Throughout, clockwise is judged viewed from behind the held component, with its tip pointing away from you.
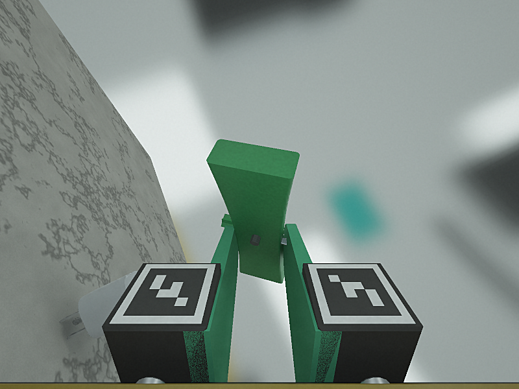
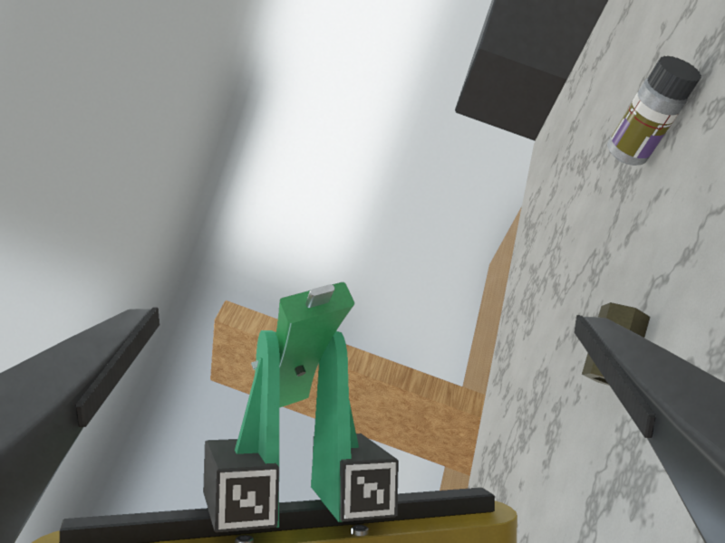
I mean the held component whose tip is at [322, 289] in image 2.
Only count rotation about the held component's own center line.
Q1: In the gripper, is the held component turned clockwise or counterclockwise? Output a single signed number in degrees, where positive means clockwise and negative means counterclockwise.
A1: 16.4
